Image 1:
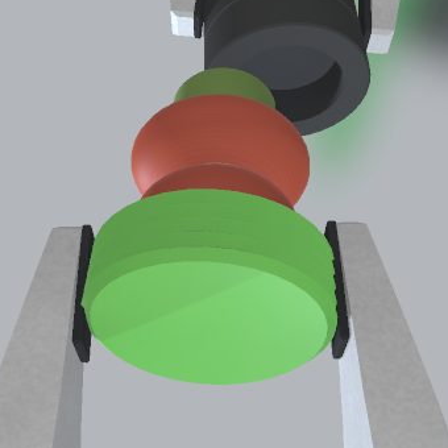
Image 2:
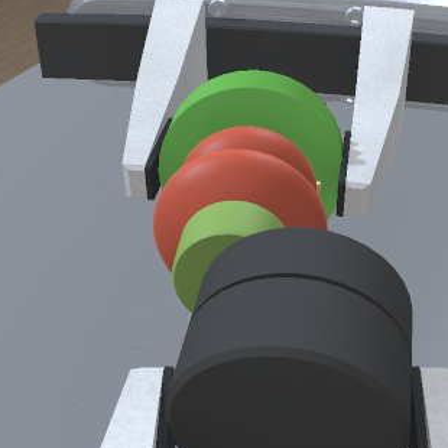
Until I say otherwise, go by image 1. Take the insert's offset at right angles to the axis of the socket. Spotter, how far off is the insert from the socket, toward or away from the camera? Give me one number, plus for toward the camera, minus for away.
+2 mm
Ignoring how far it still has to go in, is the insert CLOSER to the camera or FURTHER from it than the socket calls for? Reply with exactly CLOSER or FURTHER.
CLOSER
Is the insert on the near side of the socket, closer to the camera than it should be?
Yes
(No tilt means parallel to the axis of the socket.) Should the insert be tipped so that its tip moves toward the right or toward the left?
Its tip should move toward the left.
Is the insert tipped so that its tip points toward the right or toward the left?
Its tip points toward the right.
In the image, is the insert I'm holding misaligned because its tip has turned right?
Yes
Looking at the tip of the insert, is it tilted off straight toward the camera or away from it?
Away
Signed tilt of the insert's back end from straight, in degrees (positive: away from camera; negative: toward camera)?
-6.8°
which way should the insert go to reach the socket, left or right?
right
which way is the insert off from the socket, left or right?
left
